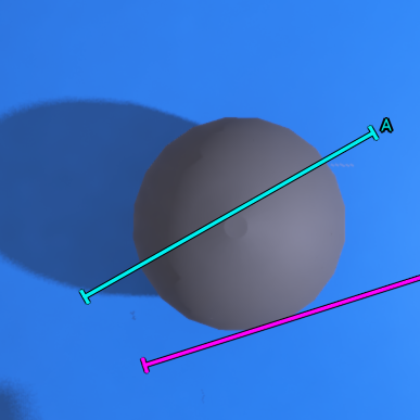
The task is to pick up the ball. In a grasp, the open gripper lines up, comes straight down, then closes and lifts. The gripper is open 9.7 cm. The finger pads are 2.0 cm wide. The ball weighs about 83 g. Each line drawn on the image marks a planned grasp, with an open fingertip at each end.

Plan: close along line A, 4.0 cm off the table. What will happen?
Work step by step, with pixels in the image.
Open fingertips: (84, 296) and (373, 132)
Way in: clear.
The fingers overlap it by 2.4 cm from their tips.
Width at the pads: 6.1 cm
Once gripped, the pads press on it about 10° from head-on.
Weight: about 83 g
Center of mass: (239, 222), 0.4 cm horizontally from the middle of where it's gripped
The pads can hold that.
Answer: It's held firmly, and lifts cleanly.
